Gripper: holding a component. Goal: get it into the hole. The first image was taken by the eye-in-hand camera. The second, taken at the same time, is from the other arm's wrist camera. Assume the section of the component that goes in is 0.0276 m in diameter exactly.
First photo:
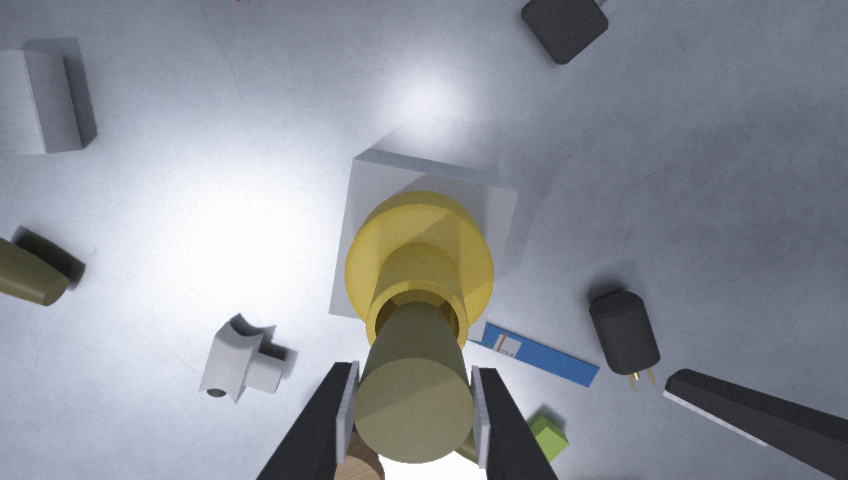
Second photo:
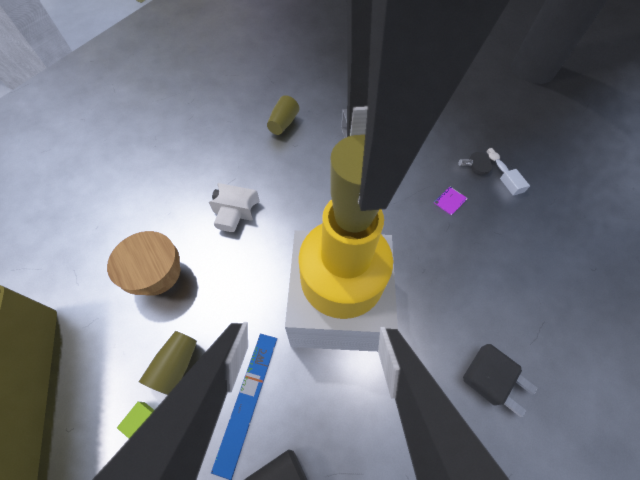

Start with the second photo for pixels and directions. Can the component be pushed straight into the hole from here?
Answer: Yes. It's lined up and straight, so guide it straight in.
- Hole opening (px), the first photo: (417, 328)
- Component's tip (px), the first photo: (417, 330)
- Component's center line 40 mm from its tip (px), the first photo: (414, 400)
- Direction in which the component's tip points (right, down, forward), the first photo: [0.00, -0.26, 0.97]
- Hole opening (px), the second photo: (353, 217)
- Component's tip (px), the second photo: (353, 216)
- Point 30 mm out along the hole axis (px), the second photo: (359, 182)
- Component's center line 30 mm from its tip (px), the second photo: (360, 181)
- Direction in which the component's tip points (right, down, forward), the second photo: [-0.01, 0.49, 0.87]
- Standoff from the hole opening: 1.1 mm
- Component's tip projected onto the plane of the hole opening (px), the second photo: (353, 217)
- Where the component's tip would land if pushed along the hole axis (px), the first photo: (417, 328)
